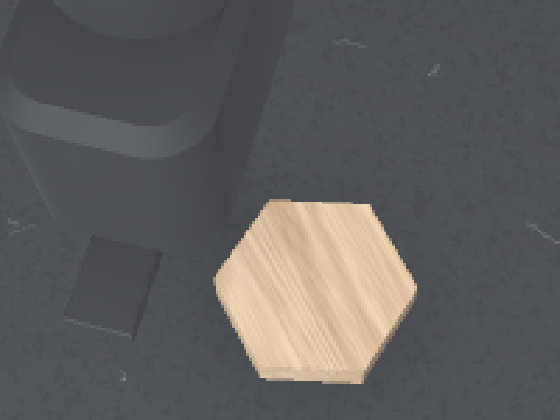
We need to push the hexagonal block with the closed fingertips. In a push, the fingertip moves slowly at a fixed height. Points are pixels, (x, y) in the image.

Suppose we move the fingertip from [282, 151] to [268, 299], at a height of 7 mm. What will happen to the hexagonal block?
It slides, and turns counterclockwise by about 40° (seen from above).
